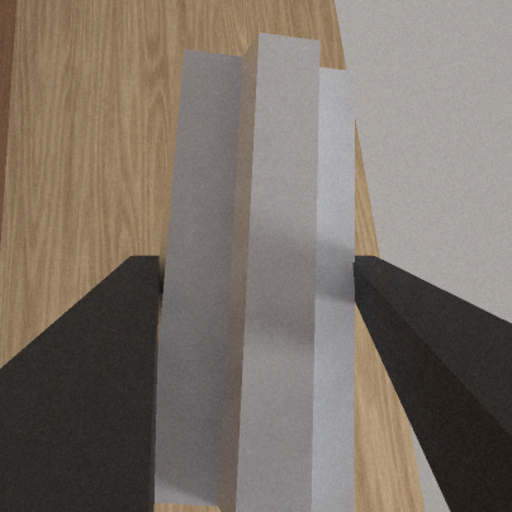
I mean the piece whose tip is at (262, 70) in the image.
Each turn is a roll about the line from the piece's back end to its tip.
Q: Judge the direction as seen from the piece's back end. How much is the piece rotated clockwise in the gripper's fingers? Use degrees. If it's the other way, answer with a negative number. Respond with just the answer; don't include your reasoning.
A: 7
